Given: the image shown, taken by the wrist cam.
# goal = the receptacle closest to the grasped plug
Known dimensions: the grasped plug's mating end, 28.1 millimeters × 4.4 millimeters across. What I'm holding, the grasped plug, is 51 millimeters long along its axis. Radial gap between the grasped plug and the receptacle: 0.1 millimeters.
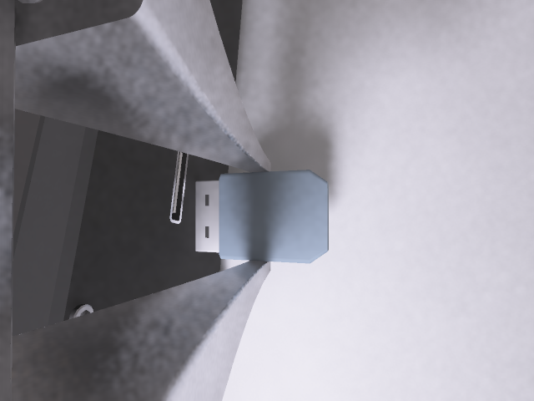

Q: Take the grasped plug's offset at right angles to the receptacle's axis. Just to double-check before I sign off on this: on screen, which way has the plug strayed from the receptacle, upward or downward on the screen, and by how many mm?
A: Downward, 13.2 mm
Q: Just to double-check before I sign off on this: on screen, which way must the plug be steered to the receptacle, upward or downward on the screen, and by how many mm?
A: Upward, 13.2 mm
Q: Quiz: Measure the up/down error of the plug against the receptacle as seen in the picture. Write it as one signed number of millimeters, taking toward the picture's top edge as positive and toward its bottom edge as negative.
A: -13.2 mm
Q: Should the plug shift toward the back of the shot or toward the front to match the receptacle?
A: Toward the front
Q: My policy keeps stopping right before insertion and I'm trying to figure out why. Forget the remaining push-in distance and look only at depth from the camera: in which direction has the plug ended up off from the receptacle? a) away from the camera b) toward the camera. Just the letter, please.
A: a
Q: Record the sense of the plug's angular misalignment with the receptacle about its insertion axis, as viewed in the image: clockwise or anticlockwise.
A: anticlockwise
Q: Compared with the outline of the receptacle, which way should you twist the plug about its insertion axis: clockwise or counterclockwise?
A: Twist it clockwise.
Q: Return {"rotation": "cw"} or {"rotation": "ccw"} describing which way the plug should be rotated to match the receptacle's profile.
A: {"rotation": "cw"}
